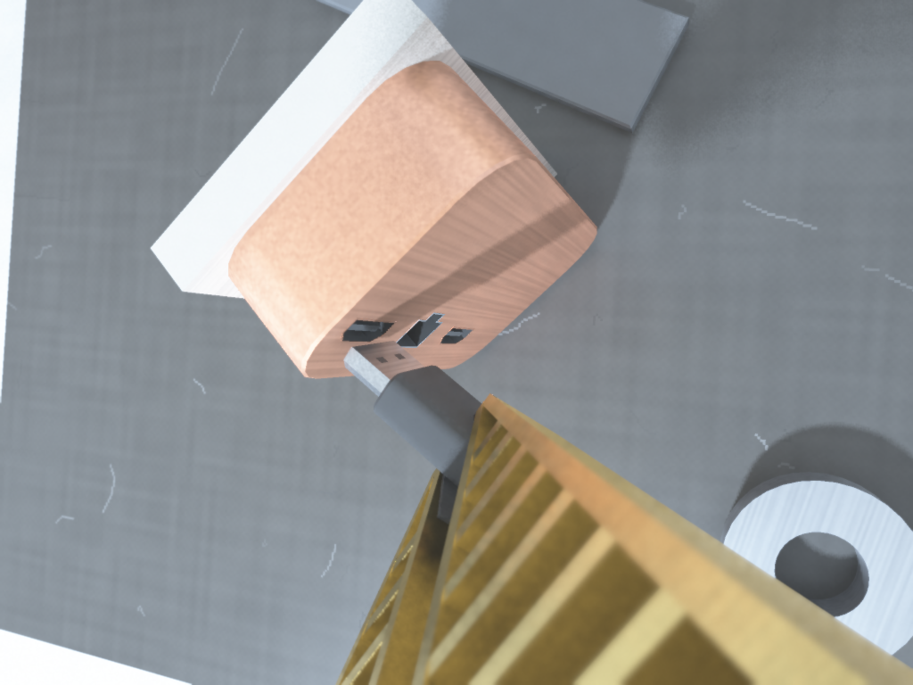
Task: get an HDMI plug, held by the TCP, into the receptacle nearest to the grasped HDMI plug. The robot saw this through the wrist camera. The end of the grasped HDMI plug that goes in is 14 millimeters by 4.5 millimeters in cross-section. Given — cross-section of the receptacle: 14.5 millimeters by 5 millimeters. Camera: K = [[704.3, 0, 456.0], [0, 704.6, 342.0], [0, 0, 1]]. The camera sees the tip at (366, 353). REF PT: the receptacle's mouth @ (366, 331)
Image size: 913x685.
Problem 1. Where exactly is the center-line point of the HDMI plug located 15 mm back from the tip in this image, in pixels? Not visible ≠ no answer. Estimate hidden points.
(431, 409)
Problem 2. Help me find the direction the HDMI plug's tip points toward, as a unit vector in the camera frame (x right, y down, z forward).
[-0.74, -0.61, 0.28]
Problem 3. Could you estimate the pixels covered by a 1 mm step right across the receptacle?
6.0
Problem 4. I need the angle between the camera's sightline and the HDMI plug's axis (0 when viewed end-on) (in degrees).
69.0
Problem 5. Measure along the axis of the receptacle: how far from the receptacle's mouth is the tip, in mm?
2.0 mm
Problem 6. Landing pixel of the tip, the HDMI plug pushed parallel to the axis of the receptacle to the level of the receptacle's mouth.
(359, 344)
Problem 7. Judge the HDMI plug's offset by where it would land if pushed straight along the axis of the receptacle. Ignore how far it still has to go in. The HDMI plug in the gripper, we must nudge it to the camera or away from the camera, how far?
To the camera, 3.0 mm.
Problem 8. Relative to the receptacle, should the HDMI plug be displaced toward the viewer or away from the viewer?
Toward the viewer
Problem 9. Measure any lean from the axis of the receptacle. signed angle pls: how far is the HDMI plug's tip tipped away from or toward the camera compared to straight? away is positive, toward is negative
+4.2°
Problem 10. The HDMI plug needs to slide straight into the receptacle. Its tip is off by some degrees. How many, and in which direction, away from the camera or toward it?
4.2 degrees, away from the camera.
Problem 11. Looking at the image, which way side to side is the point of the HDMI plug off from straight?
Left
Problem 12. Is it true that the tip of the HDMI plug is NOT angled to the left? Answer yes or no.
no
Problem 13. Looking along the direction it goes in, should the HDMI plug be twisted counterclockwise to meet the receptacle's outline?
No.
